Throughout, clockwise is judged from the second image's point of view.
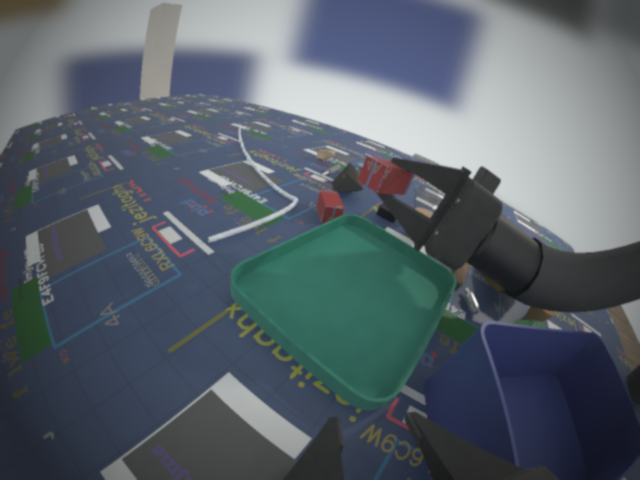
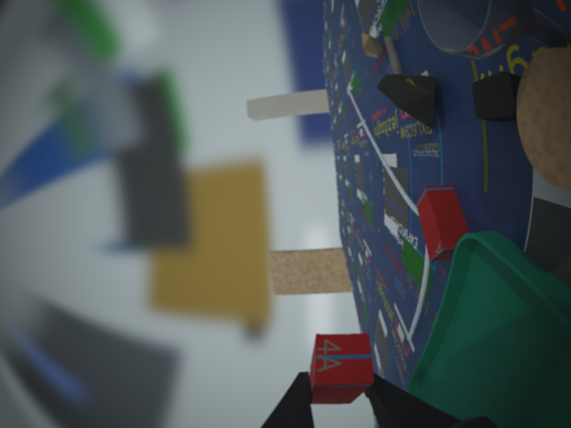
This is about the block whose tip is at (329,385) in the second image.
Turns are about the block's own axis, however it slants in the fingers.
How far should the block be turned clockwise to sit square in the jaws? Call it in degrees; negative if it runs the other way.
-5

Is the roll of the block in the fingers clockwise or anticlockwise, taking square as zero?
Clockwise
